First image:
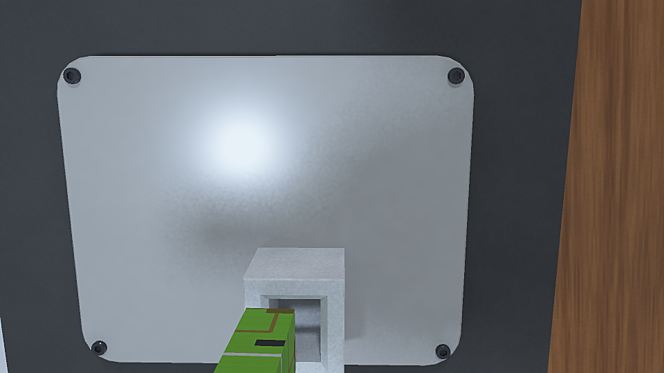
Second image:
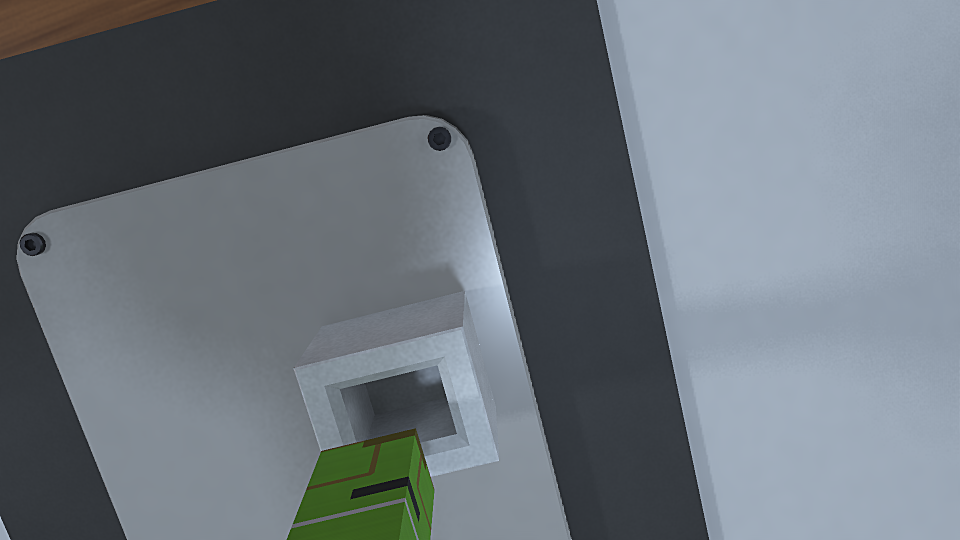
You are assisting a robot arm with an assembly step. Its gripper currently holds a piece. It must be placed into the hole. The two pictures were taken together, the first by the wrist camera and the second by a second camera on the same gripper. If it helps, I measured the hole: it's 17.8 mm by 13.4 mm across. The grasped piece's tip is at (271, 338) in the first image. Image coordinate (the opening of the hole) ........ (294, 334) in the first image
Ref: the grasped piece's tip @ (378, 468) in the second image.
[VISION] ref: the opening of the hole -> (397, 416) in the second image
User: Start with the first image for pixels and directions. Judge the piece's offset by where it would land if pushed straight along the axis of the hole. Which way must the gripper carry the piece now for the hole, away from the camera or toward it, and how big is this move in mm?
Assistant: Away from the camera, 2.5 mm.
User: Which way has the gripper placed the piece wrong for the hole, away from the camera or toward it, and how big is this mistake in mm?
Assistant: Toward the camera, 2.5 mm.
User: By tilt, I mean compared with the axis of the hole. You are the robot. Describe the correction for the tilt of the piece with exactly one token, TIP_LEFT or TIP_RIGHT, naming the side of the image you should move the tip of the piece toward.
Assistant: TIP_LEFT
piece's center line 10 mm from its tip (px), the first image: (264, 360)
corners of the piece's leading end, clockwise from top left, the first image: (249, 309), (292, 310), (293, 366), (251, 365)
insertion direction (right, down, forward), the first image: [0.02, -0.20, 0.98]
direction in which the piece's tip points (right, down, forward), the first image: [0.06, -0.20, 0.98]
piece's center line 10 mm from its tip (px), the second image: (371, 501)
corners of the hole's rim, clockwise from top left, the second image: (337, 393), (437, 369), (456, 438), (359, 461)
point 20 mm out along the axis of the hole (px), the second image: (383, 471)
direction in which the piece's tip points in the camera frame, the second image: [-0.01, -0.25, 0.97]
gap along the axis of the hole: 8.8 mm
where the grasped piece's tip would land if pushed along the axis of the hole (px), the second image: (385, 444)
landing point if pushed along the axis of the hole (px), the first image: (276, 321)
